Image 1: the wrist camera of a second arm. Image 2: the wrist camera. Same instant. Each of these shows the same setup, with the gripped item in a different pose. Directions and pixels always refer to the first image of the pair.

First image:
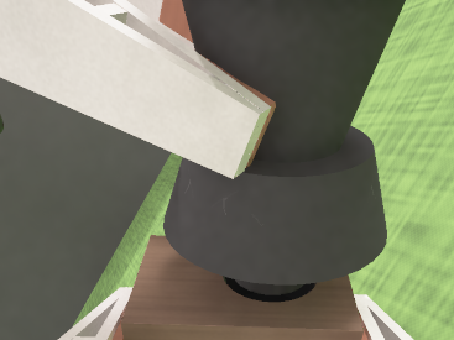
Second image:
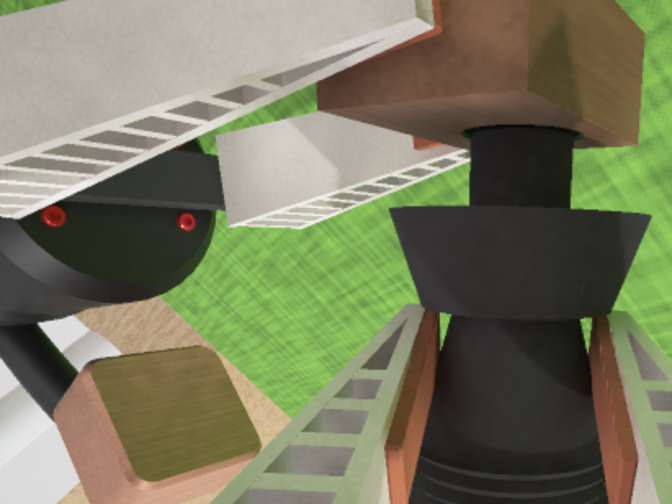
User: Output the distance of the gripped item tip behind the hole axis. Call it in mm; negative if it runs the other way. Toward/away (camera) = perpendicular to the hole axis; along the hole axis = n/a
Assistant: 0.0

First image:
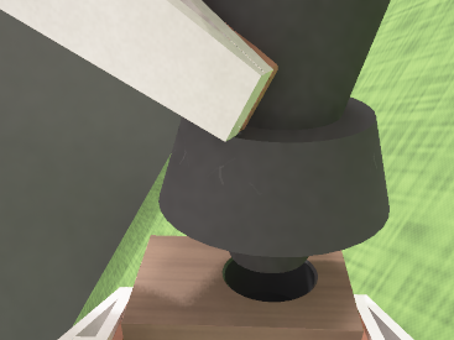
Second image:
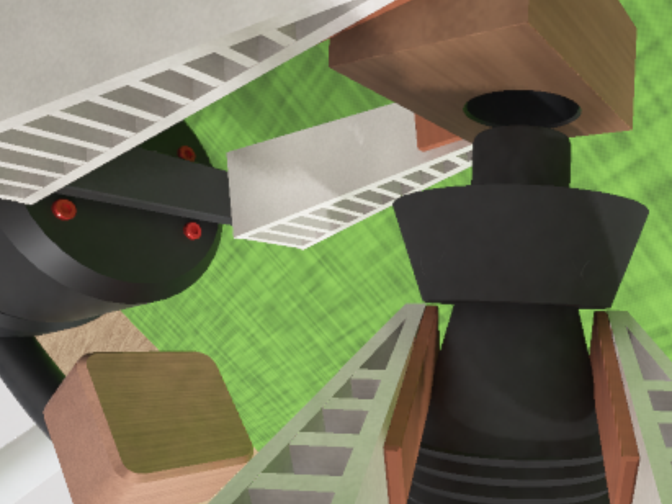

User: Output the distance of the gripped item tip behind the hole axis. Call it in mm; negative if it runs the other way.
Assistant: 0.5

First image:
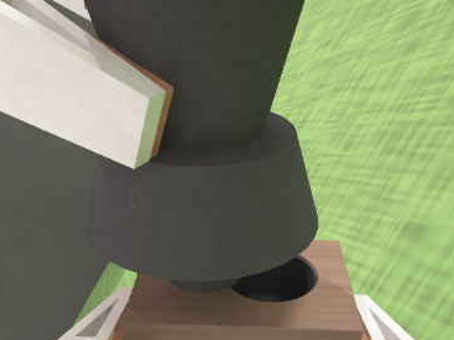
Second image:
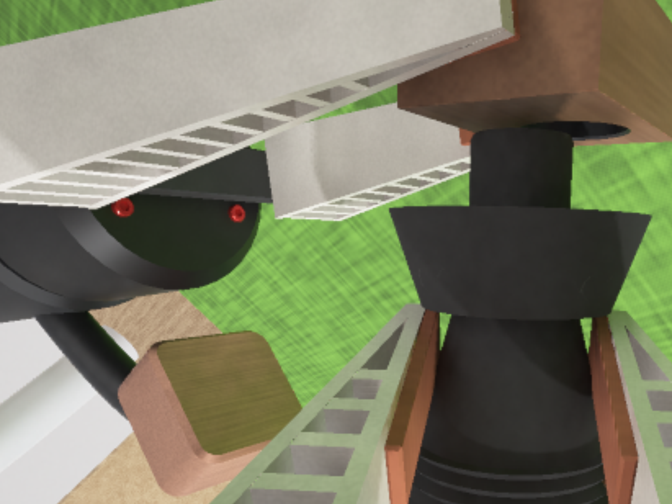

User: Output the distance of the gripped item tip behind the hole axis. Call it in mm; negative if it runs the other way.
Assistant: -3.5
